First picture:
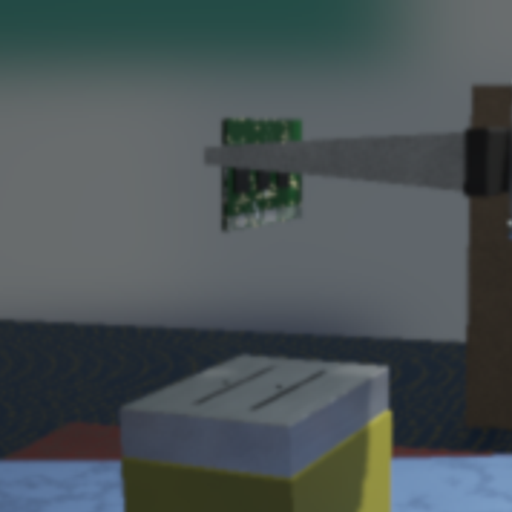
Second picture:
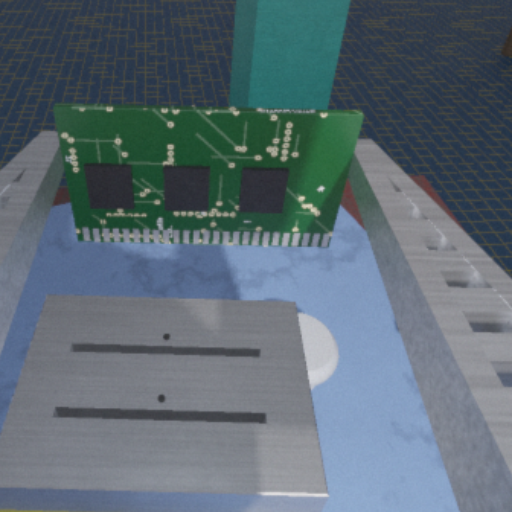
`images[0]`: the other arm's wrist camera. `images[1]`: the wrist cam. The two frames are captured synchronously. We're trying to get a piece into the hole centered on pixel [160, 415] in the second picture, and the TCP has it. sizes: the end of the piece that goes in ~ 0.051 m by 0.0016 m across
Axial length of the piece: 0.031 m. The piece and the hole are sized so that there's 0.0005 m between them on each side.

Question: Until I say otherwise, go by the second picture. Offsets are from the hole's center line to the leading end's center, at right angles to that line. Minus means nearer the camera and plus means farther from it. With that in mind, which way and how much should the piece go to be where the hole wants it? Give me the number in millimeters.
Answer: -12.2 mm

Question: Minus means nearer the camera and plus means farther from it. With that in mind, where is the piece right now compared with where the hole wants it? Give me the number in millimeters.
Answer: +12.2 mm

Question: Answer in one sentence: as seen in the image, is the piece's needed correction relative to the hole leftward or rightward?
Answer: Its needed correction is leftward.

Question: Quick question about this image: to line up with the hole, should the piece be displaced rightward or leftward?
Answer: It should be displaced leftward.

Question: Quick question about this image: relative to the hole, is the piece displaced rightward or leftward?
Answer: It's displaced rightward.
